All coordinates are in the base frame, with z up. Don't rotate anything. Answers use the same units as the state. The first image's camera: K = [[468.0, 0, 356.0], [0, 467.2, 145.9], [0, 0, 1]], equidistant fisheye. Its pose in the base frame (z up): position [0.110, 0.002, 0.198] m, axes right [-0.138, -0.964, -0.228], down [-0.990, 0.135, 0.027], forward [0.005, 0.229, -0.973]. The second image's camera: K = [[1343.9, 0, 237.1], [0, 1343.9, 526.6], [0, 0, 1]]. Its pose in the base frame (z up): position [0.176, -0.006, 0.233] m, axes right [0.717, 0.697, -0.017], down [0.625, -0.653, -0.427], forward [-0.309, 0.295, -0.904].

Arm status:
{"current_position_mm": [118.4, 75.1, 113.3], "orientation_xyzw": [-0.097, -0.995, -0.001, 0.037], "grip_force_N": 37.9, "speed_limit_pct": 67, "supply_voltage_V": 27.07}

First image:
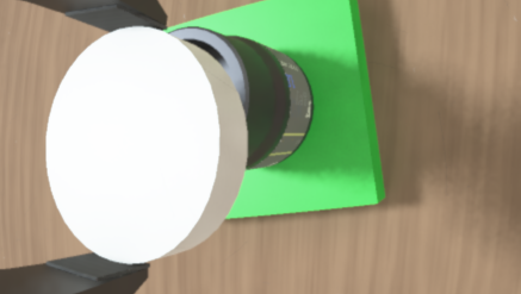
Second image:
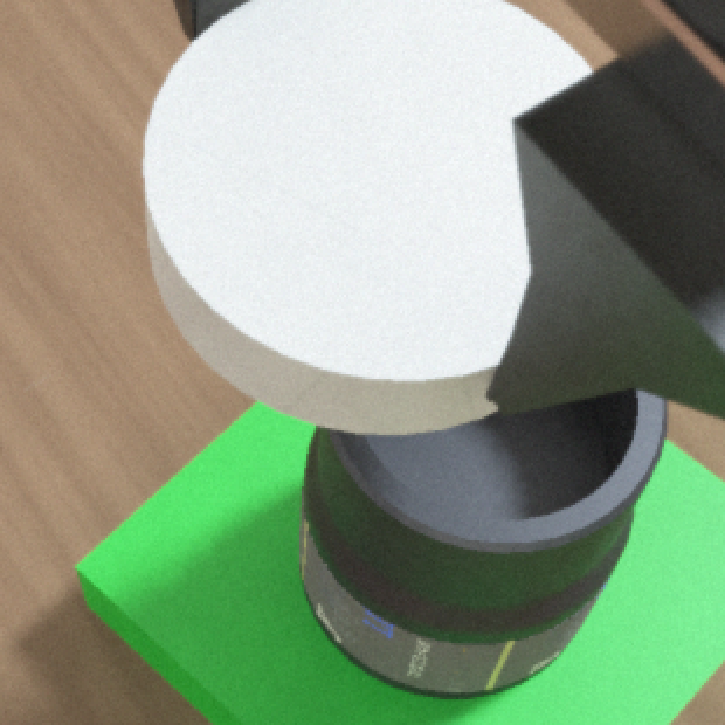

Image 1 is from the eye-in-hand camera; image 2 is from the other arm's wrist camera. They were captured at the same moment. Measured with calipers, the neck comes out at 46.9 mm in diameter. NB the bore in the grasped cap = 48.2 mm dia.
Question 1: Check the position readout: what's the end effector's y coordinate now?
75.1 mm

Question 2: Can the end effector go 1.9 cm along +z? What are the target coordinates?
[118.4, 75.1, 132.3]

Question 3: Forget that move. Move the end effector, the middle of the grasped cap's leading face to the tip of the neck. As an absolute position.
[134.1, 85.5, 82.3]
